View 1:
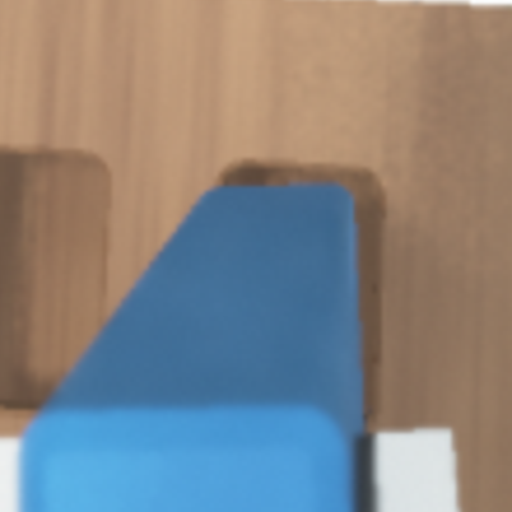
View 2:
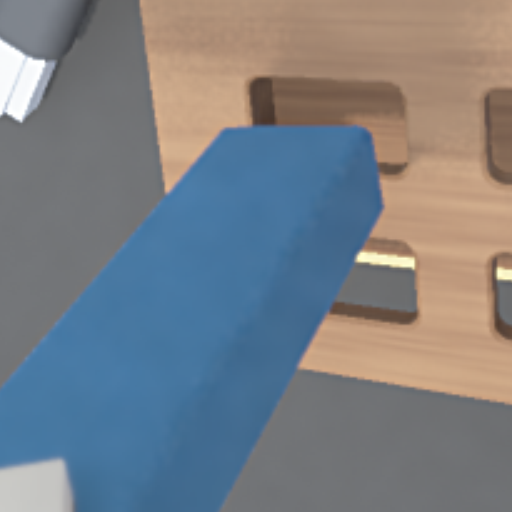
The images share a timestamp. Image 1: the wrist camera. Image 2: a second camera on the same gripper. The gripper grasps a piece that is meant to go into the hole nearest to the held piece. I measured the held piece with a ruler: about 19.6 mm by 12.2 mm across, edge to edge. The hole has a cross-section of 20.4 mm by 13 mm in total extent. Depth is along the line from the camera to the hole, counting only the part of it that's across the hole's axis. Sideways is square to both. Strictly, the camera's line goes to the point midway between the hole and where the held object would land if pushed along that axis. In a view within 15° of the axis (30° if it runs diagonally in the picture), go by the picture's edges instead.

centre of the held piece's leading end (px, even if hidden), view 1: (280, 315)
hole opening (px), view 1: (295, 297)
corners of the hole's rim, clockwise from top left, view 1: (222, 164), (379, 173), (371, 434), (210, 423)
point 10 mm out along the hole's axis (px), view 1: (291, 315)
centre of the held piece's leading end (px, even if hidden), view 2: (302, 166)
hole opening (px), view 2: (325, 127)
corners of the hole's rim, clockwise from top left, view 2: (245, 77), (401, 85), (407, 178), (255, 165)
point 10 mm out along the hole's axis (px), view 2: (301, 160)
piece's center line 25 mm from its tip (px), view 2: (232, 266)
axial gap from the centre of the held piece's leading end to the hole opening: 10.1 mm
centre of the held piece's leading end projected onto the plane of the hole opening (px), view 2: (325, 132)
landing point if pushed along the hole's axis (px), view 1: (285, 297)

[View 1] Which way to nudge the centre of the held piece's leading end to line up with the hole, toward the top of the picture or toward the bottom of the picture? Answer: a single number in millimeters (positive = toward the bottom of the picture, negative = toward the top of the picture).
0.0

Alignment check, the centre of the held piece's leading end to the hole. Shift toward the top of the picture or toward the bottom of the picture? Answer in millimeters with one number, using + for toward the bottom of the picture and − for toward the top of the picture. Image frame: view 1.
0.0

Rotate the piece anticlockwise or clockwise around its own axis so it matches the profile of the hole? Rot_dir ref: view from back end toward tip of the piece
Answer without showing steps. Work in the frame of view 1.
clockwise

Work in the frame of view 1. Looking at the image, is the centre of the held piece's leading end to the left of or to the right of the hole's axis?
left

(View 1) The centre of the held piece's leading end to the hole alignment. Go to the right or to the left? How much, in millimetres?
0.8 mm right

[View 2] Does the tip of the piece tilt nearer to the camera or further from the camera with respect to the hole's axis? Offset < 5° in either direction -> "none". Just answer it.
none
